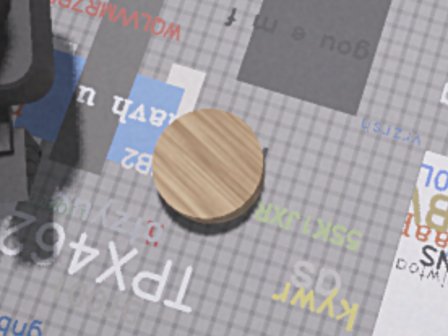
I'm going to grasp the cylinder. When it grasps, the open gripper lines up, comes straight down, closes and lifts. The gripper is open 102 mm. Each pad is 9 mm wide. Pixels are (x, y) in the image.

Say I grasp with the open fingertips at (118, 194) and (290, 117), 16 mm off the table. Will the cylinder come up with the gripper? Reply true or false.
true
